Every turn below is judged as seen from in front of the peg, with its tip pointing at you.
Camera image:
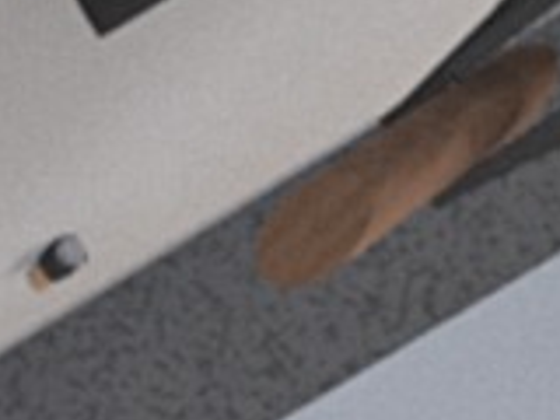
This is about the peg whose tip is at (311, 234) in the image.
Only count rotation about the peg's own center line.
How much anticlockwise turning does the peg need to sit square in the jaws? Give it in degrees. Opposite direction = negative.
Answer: -4
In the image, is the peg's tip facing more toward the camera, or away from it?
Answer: Toward
